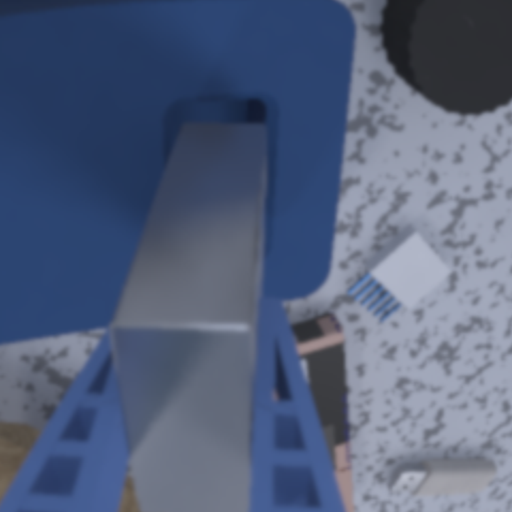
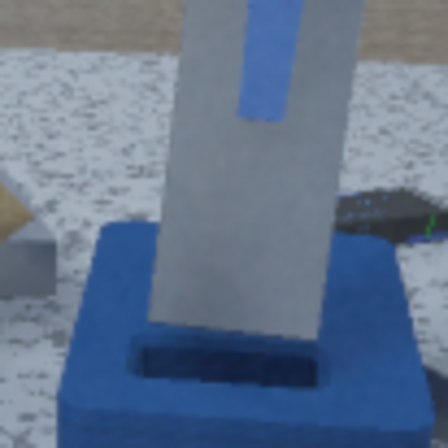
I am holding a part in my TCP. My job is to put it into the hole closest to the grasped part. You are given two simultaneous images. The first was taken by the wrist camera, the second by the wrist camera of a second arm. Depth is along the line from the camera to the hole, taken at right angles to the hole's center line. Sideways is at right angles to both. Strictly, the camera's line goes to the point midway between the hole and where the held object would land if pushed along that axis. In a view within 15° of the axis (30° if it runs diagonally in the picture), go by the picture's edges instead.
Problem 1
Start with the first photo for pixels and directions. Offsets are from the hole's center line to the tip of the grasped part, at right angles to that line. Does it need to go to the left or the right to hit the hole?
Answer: right

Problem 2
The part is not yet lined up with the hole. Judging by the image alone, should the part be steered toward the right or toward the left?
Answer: Toward the right
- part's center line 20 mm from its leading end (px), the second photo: [244, 226]
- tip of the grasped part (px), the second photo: [230, 329]
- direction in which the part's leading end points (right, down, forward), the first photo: [0.02, -0.61, 0.79]
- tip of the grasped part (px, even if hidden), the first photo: [224, 201]

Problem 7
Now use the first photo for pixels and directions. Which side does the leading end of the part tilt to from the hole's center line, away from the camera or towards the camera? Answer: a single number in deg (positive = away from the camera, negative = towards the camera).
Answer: +10
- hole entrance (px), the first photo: [221, 187]
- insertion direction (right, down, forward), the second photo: [-0.03, 0.86, 0.51]
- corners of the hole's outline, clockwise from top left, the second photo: [140, 335], [317, 347], [320, 386], [134, 372]
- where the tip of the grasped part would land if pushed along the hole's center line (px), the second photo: [228, 358]
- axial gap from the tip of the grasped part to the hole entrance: 6.2 mm
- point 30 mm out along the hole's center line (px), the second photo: [241, 212]
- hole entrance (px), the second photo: [228, 360]
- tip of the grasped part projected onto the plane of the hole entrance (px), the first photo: [217, 187]

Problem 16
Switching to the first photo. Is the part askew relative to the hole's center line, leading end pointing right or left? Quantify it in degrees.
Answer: 15° right

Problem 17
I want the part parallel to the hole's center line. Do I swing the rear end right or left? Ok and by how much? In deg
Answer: 15° right

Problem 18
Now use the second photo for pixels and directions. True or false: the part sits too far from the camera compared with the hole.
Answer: True

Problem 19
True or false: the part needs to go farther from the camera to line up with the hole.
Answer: False
